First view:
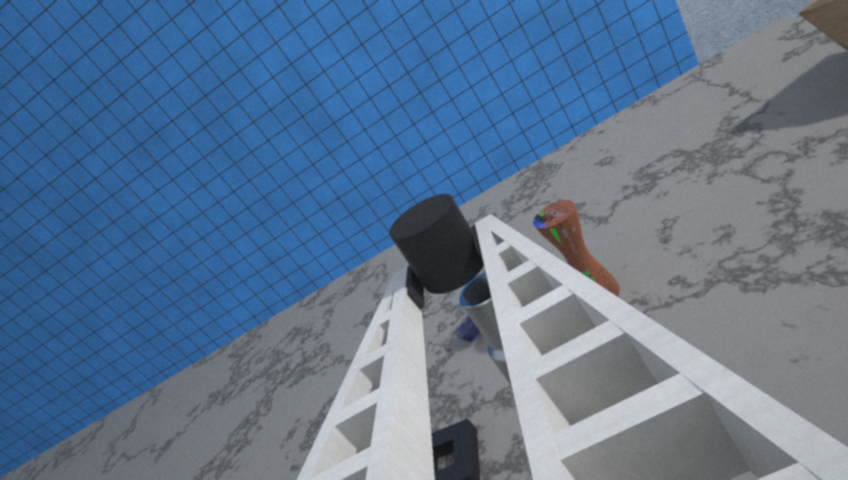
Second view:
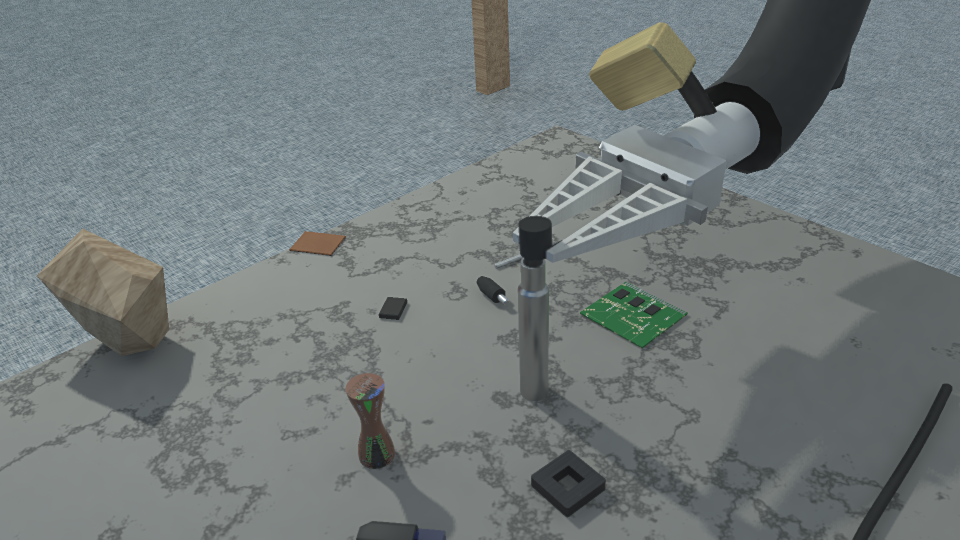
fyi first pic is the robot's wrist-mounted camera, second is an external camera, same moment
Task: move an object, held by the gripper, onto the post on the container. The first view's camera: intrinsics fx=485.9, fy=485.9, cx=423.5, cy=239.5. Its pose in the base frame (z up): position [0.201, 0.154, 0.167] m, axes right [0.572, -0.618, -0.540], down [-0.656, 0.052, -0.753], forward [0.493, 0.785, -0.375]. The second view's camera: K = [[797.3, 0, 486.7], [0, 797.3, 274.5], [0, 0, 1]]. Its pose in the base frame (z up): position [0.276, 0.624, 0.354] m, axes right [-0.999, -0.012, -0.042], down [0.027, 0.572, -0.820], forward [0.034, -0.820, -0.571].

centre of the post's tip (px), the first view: (481, 287)
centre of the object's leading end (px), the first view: (455, 270)
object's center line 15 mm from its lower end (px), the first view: (427, 226)
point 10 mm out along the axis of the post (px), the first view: (462, 260)
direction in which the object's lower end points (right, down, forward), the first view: [0.50, 0.77, 0.39]
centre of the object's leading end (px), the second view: (536, 252)
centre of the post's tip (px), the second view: (532, 261)
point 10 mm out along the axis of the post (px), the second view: (532, 246)
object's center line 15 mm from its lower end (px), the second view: (535, 229)
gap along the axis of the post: 7.9 mm
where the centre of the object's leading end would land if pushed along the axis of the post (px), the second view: (536, 264)
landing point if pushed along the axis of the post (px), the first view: (470, 292)
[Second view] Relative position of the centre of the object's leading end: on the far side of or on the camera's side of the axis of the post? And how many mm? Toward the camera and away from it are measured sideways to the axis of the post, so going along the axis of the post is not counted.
camera's side, 2.8 mm
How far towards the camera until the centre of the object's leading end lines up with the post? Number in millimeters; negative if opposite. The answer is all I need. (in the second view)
-2.8
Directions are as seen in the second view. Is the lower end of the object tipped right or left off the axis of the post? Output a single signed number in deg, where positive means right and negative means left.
2
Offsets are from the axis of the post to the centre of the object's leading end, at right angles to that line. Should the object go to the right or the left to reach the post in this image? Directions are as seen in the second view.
The left
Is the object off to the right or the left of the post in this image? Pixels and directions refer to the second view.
The right
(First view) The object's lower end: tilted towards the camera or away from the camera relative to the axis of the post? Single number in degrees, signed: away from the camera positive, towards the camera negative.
1
